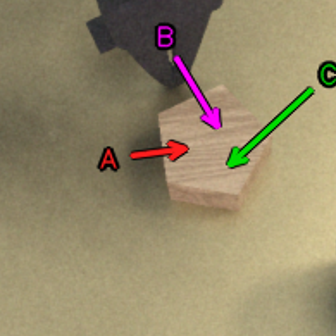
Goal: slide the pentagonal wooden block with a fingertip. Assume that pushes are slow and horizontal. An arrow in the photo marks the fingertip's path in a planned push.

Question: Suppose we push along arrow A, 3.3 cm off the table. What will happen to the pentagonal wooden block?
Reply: It slides along with almost no turn.
